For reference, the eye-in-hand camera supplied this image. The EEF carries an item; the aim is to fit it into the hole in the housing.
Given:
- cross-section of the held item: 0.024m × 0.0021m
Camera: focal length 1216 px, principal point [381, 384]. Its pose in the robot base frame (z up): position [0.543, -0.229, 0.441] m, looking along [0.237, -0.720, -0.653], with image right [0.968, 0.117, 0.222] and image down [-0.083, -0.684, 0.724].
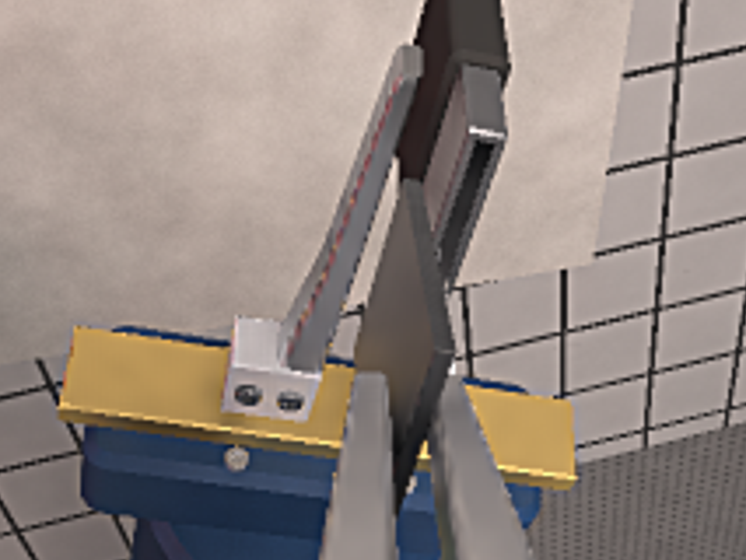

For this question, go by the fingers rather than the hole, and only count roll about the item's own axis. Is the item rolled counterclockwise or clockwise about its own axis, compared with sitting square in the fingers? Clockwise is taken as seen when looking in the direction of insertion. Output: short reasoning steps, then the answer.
Across its leading end, its midline runs from [376, 266] to [394, 269]
Square in the fingers, that would run from [376, 268] to [394, 268]
So it's rolled about 13° clockwise
So: clockwise
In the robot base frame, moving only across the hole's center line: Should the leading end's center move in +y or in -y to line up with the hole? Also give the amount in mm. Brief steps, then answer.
Move right ≈ 8.9 mm, along [0.96, 0.18, 0.21]
Move away from the camera ≈ 2.3 mm, along [0.18, -0.98, 0.04]
y: 8.9 × 0.18 + 2.3 × -0.98 = -0.7 mm
So: 0.7 mm -y
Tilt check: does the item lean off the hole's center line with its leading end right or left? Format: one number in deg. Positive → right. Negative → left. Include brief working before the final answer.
Leading end at [385, 268]
30 mm back along its center line: [409, 436]
If it were straight, that would be at [388, 466]
The difference has a component of 23.1 px right
At about 10.15 px/mm, that's 23.1 / 10.15 = 2.3 mm
Its tail end leans asin(2.3 / 30) = 4° that way, so its leading end points left
So: -4
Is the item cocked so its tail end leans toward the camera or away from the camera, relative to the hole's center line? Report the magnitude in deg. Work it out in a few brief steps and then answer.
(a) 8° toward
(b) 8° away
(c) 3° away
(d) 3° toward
If it were straight, the item would be seen about 41° from end-on
It's seen about 33° from end-on
Its tail end leans 41 - 33 = 8° toward the camera, so its leading end points away from the camera
So: a
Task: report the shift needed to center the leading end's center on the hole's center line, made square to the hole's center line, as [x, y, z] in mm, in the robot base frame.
[9.0, -0.6, 2.0]
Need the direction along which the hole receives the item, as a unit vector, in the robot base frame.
[0.21, 0.00, -0.98]
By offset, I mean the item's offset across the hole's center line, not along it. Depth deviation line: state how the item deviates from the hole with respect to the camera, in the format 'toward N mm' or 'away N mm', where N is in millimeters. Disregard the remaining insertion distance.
toward 2.3 mm
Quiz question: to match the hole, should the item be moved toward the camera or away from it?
Away from it
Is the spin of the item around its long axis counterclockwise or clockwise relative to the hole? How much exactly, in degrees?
2° clockwise
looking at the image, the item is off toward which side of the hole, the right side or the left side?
the left side
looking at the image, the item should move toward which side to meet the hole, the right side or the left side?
the right side
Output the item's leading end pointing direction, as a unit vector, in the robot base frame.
[0.16, -0.15, -0.98]
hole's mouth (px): [457, 221]
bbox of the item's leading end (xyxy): [353, 177, 421, 350]
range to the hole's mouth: 15.2 cm
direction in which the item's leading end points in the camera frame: [-0.08, -0.62, 0.78]
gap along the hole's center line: 10.6 mm
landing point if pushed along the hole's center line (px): [384, 211]
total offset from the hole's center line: 9.2 mm
